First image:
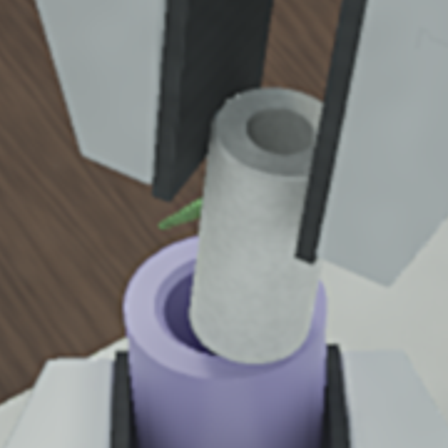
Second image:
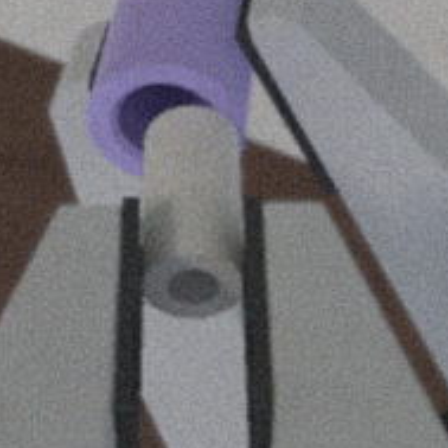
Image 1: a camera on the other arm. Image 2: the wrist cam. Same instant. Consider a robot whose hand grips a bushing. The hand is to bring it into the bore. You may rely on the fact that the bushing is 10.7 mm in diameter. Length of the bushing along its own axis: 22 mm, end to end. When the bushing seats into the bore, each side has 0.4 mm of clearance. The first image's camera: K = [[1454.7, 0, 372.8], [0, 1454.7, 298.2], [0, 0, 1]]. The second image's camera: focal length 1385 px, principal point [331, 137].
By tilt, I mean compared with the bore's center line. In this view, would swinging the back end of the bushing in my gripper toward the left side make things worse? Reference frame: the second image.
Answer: No
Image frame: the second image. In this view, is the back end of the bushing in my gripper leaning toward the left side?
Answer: No
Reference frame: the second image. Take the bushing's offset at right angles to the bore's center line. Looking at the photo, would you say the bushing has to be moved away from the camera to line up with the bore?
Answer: No
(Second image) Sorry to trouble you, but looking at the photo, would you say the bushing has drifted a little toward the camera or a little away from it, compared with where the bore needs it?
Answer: away
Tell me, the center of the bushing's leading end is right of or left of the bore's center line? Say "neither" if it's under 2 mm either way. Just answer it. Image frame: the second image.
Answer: right
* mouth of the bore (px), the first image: [226, 303]
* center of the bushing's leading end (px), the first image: [250, 316]
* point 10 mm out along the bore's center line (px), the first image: [224, 222]
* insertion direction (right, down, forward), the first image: [-0.05, 0.70, 0.72]
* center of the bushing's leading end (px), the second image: [192, 141]
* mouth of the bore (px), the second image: [166, 126]
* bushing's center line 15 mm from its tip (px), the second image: [192, 235]
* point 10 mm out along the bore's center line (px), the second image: [154, 186]
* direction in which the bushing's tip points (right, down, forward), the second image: [-0.08, -0.67, 0.74]
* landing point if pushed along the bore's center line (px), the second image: [192, 136]
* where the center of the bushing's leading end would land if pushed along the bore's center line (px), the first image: [250, 322]
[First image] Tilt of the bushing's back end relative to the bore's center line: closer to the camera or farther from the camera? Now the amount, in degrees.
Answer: 3 degrees closer
